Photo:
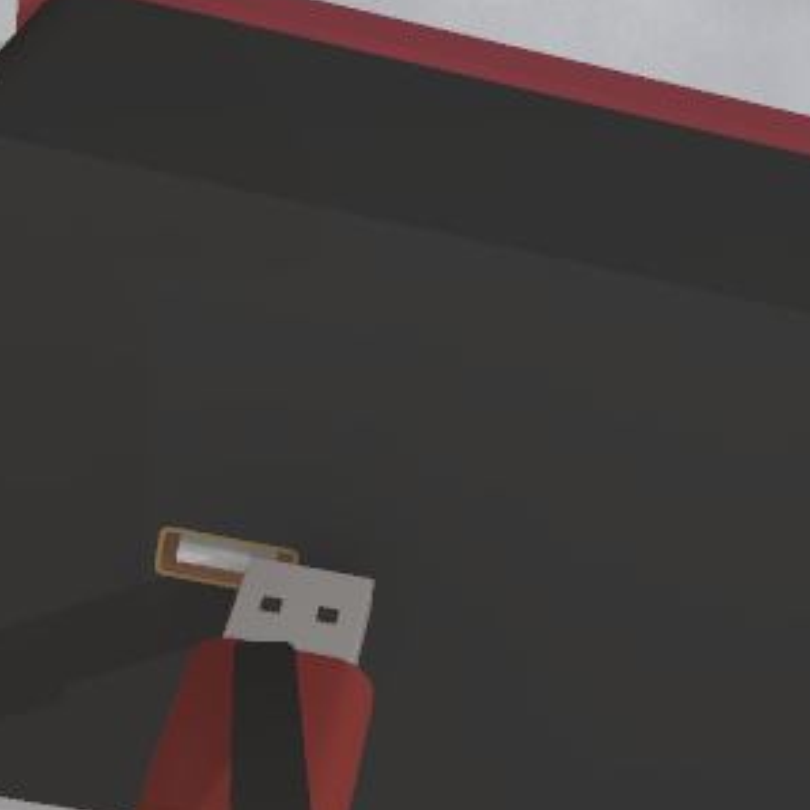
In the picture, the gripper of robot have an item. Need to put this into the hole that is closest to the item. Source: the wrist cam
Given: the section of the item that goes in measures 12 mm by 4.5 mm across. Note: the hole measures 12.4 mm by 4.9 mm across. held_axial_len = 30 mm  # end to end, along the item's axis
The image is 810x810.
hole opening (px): (226, 562)
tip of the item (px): (311, 582)
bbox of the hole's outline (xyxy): [158, 530, 294, 593]
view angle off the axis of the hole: 39°
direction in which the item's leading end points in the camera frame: [0.19, -0.65, 0.73]
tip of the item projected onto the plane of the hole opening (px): (312, 573)

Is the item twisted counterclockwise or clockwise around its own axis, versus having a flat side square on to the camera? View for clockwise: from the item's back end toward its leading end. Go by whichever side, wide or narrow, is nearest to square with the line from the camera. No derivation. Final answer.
counterclockwise

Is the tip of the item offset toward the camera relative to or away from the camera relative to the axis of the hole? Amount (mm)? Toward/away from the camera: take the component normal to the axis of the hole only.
away, 0.1 mm

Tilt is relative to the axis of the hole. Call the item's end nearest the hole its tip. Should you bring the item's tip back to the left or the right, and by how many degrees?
The left, 8°

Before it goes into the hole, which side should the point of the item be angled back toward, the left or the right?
It should be angled back toward the left.

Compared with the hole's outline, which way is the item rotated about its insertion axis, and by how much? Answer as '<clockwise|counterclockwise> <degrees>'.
counterclockwise 8

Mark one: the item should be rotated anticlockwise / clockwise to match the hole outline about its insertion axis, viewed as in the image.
clockwise

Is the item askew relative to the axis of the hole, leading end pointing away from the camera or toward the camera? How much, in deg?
toward, 9°

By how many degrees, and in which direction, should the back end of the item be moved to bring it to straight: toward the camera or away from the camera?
9°, toward the camera
